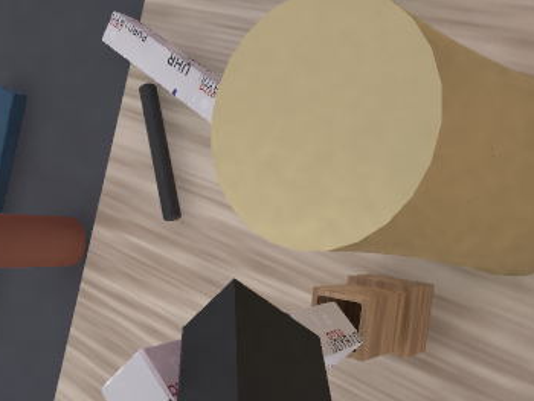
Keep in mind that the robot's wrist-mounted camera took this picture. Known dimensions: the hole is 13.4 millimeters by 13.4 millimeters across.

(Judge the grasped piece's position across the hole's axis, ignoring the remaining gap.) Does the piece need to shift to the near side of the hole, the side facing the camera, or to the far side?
far
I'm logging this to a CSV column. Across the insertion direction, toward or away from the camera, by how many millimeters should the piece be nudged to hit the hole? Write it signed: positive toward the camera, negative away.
-1
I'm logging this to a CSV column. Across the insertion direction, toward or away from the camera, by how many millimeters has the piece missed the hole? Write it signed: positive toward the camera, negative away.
1
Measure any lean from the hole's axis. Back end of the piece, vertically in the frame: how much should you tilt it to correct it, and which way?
3°, up
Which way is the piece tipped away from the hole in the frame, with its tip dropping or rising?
rising
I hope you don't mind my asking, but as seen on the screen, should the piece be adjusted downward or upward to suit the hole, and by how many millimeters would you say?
Upward, 3 mm
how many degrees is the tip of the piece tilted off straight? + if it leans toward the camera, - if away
-3°
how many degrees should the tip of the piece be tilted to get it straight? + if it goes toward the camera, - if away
+3°
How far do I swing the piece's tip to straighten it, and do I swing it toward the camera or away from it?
3°, toward the camera
